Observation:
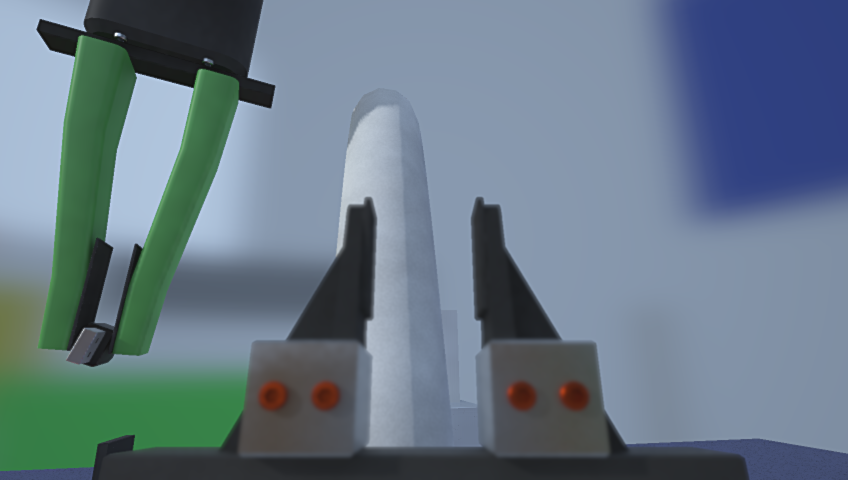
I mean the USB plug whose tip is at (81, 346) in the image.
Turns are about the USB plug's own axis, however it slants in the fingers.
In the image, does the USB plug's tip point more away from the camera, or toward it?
Toward

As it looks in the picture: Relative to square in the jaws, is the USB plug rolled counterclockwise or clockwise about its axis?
Clockwise

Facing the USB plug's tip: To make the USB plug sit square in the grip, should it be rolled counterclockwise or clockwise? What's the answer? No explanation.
Counterclockwise
